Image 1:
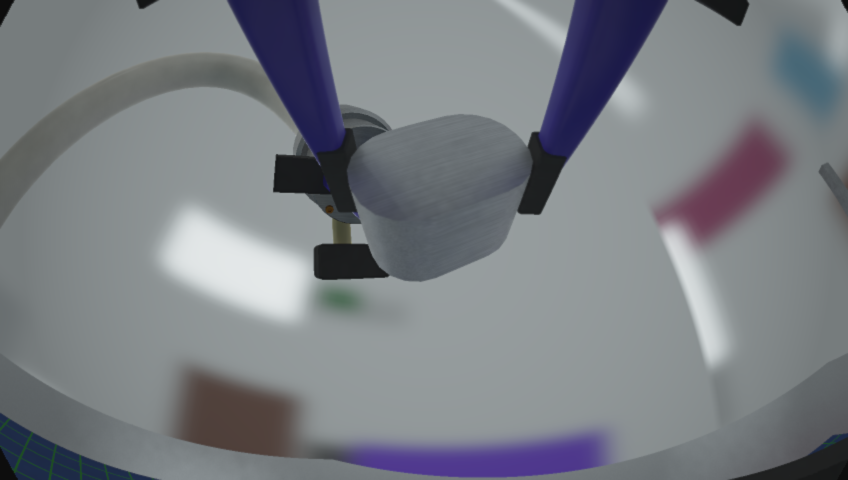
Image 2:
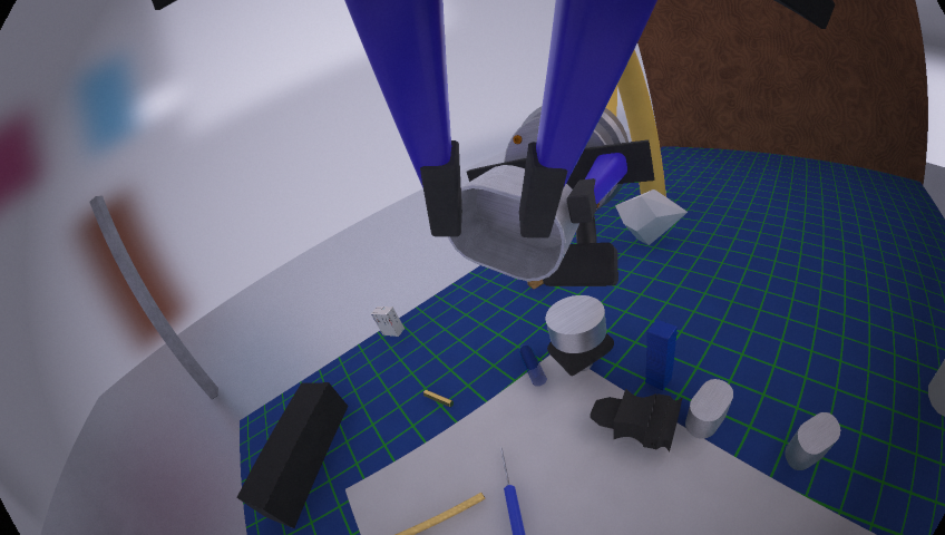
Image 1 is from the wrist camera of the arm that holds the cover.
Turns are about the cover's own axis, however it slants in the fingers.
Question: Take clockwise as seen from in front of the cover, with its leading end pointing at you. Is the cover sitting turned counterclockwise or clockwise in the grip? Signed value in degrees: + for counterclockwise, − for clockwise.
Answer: -25.1
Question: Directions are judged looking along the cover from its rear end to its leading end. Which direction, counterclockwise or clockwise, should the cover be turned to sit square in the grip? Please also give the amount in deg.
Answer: Clockwise, 25.1°
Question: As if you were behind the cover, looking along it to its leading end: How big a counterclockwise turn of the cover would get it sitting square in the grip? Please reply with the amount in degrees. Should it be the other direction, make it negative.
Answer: -25.1
